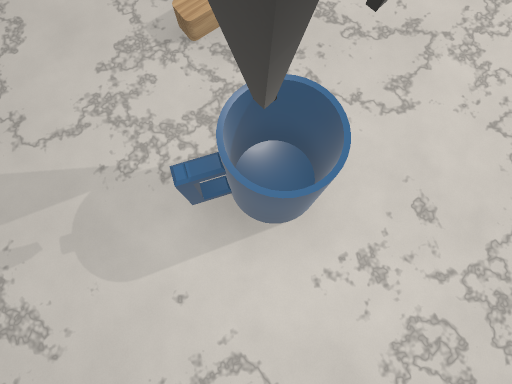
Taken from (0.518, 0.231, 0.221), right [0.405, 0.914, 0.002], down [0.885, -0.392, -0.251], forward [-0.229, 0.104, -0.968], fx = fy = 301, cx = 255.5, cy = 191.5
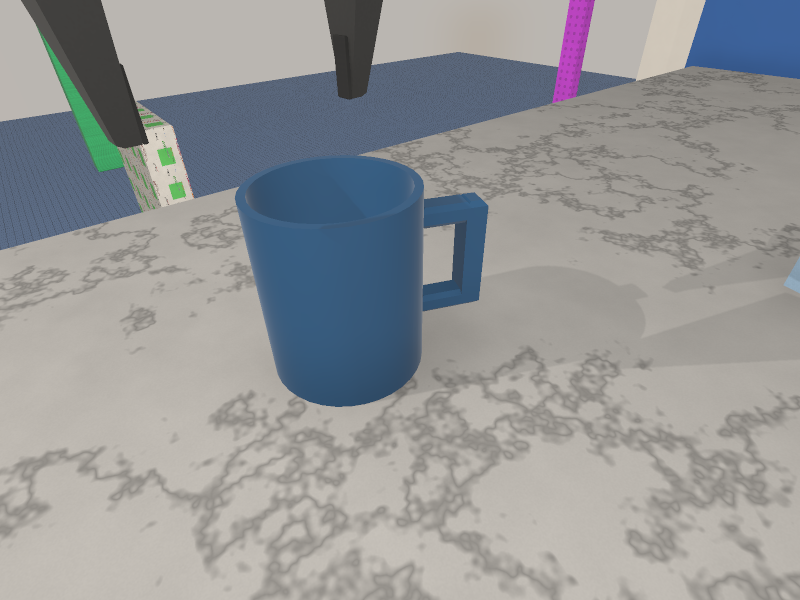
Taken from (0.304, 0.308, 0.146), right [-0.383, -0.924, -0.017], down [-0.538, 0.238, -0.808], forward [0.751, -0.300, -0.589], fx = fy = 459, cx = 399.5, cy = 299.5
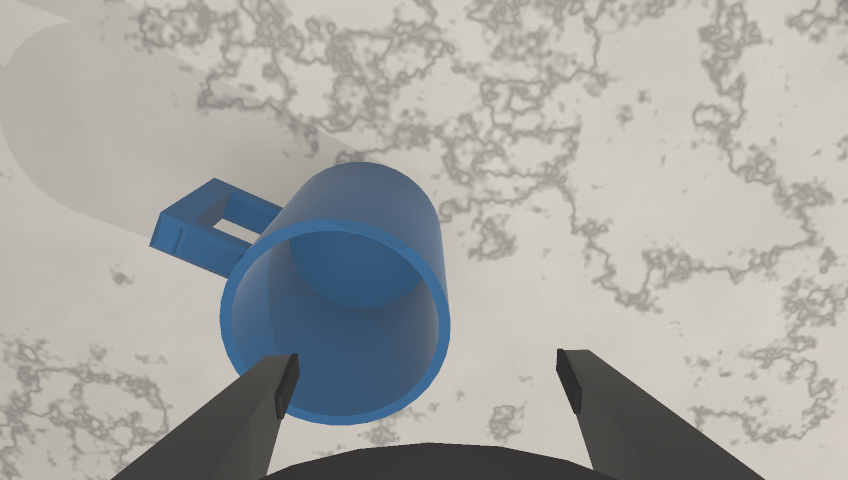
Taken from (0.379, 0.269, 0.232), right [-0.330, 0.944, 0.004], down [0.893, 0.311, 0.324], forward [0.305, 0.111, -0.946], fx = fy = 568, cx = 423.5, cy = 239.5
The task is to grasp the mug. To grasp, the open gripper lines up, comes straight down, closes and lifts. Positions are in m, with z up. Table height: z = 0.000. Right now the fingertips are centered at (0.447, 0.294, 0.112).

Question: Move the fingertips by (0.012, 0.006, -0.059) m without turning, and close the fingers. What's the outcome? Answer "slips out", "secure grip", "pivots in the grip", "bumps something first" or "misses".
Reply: secure grip
